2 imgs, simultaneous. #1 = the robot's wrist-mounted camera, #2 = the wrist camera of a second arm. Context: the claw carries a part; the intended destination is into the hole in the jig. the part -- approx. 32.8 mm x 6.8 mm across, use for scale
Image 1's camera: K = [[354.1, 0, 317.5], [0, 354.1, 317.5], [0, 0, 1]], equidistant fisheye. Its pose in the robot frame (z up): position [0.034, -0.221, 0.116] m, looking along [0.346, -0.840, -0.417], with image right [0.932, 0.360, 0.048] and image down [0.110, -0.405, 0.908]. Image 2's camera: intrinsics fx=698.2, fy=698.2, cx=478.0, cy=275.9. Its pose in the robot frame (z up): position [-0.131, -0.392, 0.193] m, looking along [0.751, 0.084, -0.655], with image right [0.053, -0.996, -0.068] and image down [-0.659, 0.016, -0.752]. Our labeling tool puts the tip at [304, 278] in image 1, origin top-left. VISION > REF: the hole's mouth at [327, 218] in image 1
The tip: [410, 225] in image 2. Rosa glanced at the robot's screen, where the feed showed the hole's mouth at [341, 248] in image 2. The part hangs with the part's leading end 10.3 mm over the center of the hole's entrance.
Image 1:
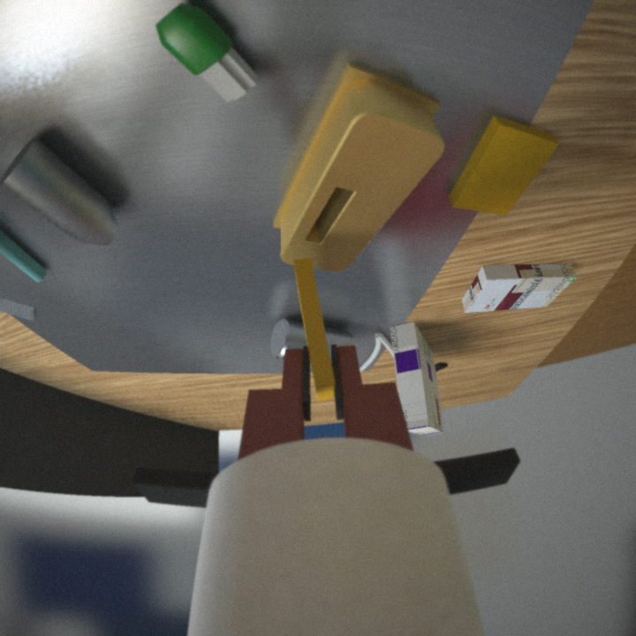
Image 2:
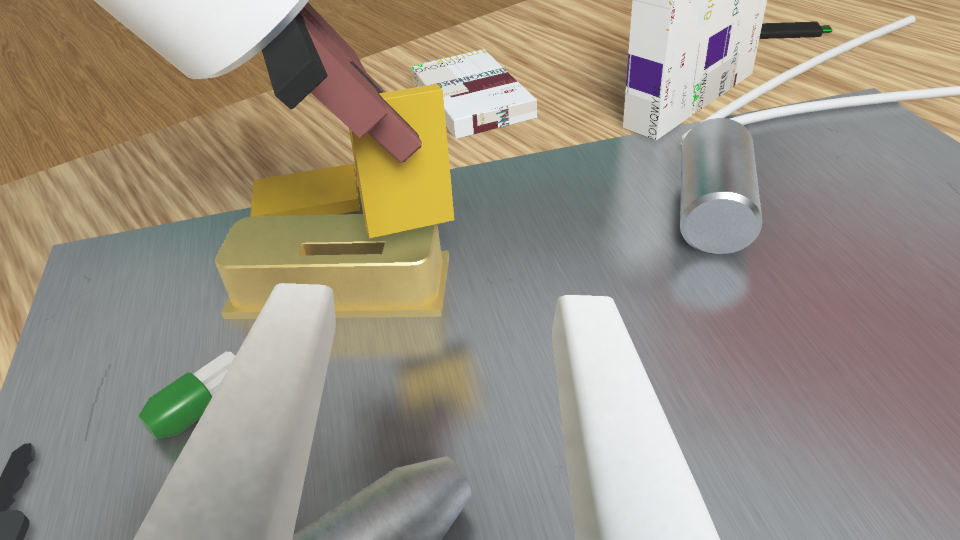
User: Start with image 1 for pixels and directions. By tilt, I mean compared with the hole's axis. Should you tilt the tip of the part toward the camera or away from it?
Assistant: away
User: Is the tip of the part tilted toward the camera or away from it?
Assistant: toward
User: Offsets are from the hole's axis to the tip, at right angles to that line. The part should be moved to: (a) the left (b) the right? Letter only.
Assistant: b
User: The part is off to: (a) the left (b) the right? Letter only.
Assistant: a
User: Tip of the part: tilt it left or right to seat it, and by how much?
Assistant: Right by 7°
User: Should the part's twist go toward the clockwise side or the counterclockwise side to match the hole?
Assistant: clockwise
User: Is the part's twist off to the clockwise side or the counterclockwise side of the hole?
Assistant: counterclockwise
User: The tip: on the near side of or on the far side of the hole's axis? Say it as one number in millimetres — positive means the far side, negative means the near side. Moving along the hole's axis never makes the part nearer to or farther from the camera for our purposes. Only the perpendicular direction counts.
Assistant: 26
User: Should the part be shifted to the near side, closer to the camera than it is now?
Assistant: Yes
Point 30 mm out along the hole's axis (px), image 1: [333, 285]
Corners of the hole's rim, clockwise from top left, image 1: [336, 187], [354, 192], [320, 244], [304, 241]
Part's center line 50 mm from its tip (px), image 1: [325, 392]
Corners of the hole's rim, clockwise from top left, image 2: [302, 243], [384, 241], [381, 253], [298, 254]
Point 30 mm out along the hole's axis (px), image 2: [325, 183]
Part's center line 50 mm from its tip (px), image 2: [393, 96]
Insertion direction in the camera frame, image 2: [0.07, 0.75, 0.66]
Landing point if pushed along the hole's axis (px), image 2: [413, 246]
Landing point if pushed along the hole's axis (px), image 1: [303, 258]
